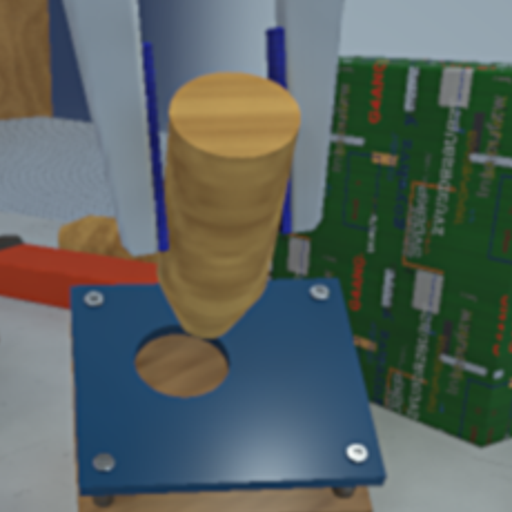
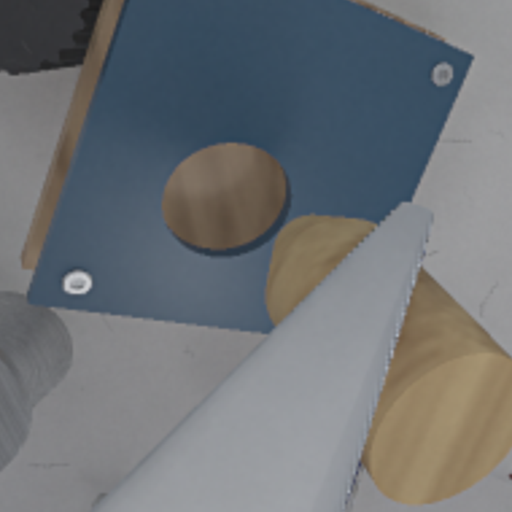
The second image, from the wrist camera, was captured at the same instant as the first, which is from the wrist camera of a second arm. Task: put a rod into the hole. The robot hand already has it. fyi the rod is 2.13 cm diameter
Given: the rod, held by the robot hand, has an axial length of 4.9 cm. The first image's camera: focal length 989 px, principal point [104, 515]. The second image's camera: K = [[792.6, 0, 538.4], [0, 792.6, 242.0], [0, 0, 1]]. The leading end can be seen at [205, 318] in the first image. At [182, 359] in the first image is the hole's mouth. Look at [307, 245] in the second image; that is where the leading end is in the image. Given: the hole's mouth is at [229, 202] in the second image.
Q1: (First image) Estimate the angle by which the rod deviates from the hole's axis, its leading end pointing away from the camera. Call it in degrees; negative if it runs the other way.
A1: 2
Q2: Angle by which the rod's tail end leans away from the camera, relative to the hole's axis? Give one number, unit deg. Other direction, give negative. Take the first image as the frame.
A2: -2
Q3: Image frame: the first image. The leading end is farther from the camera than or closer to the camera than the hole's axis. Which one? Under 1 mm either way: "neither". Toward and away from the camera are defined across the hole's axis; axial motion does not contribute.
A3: Closer
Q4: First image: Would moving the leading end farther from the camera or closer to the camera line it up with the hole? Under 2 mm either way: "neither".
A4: Farther
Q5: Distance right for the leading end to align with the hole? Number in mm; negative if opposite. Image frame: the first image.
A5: -3.9
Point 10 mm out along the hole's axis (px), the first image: [185, 328]
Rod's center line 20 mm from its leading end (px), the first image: [216, 245]
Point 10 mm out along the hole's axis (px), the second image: [245, 226]
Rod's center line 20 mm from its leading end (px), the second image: [357, 307]
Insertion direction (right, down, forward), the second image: [-0.54, -0.43, 0.73]
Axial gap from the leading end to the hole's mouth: 19.9 mm
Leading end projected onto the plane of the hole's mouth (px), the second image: [270, 196]
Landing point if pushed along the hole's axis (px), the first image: [196, 381]
